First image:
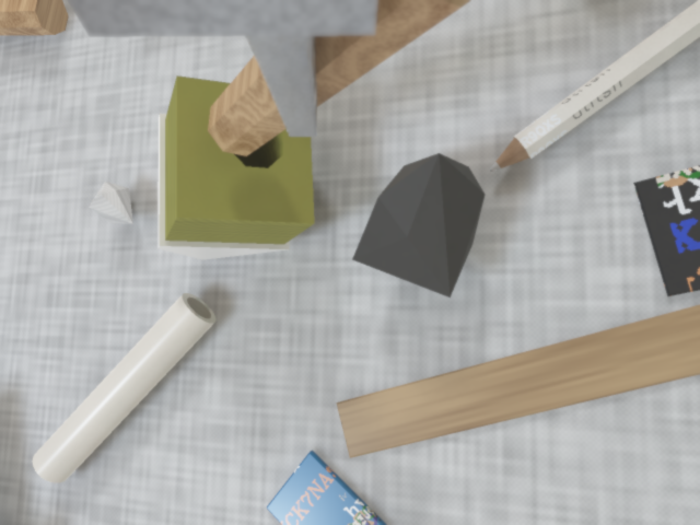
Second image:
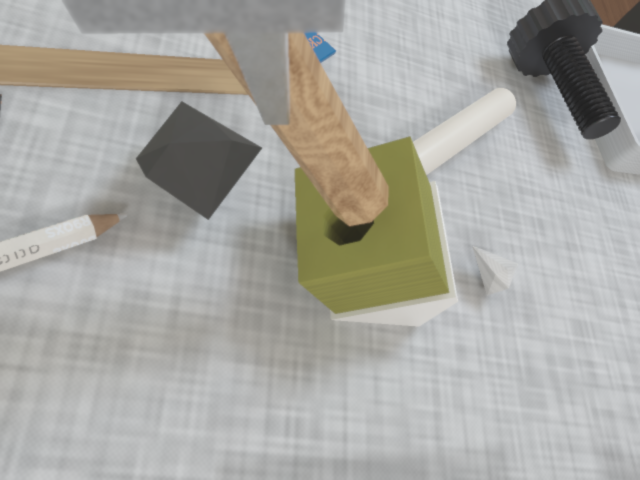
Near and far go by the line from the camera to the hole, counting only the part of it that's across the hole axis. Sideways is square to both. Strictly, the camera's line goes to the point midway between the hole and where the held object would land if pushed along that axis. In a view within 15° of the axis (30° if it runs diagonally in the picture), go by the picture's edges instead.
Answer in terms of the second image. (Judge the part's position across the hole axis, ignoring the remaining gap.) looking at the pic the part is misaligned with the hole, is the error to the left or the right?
to the right
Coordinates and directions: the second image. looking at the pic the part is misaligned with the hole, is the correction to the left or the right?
to the left
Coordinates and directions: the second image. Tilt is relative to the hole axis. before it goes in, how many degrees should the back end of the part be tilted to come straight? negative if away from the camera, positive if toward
+8.5°
